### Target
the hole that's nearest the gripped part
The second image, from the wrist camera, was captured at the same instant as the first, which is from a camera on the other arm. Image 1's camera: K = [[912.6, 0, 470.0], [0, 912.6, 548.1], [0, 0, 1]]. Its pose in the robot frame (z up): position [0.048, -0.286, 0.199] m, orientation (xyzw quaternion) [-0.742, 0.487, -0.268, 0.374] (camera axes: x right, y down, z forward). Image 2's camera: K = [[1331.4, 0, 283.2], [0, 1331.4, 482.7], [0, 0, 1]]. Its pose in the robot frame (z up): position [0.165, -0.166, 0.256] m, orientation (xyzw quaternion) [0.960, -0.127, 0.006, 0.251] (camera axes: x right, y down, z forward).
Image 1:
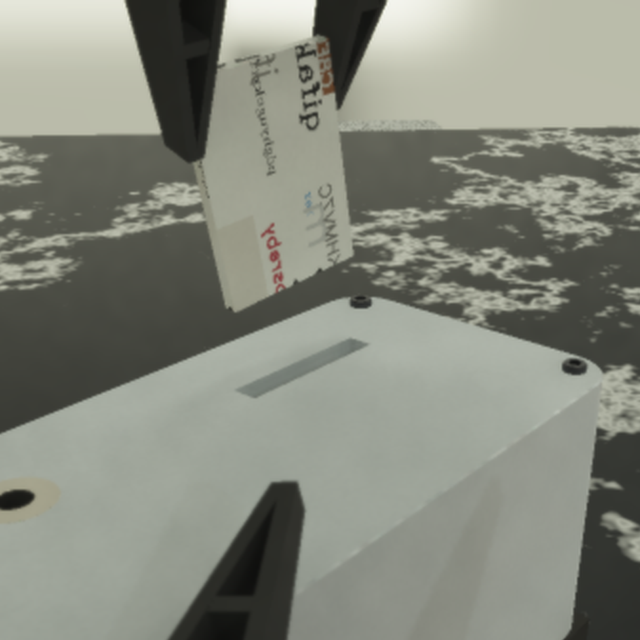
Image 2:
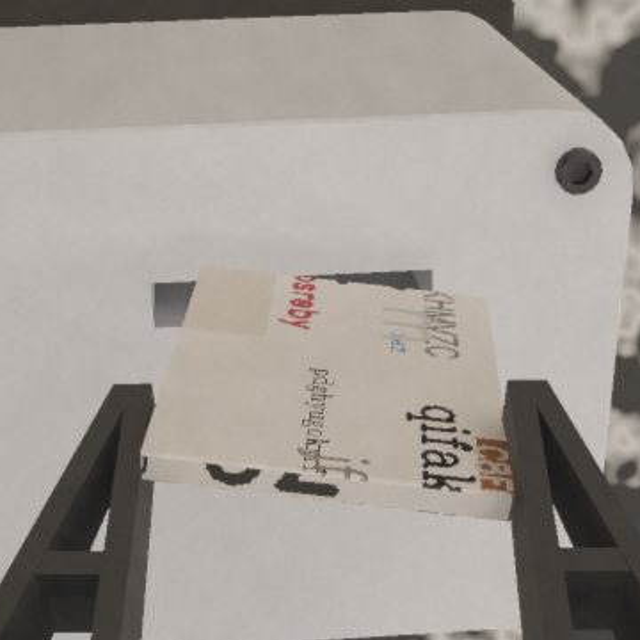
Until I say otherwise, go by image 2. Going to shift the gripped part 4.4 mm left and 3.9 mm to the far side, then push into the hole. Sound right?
Not yet. Tilt the gripped part's back end 9° right, pivoting on its leading end. Twist it 7° counterclockwise, as seen from its back end. Then make that move, and slide it straight in.
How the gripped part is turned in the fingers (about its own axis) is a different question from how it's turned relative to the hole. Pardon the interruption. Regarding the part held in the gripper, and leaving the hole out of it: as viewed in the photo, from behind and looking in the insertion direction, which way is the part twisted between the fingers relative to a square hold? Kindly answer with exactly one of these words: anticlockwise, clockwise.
clockwise
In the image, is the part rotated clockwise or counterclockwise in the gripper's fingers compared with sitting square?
clockwise
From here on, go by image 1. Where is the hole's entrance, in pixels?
(305, 366)
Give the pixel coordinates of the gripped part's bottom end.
(292, 281)
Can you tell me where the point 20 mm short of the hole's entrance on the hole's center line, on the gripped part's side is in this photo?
(296, 238)
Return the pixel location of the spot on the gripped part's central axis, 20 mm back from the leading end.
(270, 149)
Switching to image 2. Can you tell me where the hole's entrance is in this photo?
(293, 298)
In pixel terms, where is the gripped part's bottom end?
(342, 292)
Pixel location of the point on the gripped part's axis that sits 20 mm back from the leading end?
(333, 401)
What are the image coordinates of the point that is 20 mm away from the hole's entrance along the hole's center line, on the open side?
(313, 388)
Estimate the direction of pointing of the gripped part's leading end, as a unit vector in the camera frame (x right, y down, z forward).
[0.07, -0.51, 0.85]
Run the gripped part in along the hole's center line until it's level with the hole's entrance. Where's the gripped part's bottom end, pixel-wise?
(328, 247)
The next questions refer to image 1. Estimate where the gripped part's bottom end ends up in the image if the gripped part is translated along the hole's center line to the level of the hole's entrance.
(298, 351)
